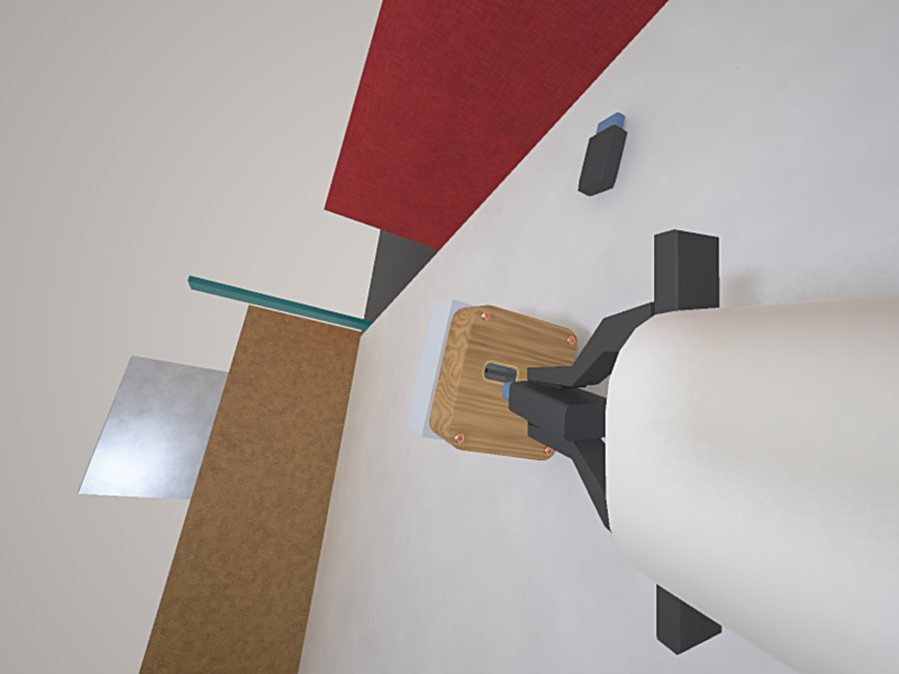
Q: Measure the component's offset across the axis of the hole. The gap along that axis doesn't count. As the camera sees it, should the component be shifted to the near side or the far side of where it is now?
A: the far side

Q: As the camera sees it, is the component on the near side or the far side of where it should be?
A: the near side

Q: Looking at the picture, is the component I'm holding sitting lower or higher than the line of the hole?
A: lower

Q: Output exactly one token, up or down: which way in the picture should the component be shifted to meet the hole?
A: up

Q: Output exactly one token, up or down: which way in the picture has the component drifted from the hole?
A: down

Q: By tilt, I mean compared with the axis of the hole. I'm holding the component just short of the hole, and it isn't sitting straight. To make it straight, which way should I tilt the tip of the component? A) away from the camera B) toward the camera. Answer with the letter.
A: B

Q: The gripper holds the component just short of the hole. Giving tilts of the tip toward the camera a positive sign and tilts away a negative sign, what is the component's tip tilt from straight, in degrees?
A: -2°

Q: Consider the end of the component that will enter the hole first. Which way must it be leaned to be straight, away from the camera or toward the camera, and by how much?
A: Toward the camera, 2°

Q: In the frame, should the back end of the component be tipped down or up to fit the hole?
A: up

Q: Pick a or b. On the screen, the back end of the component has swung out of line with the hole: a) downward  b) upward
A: a

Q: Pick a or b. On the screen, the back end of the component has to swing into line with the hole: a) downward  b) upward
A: b

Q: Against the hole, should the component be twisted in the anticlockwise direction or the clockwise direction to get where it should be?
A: clockwise
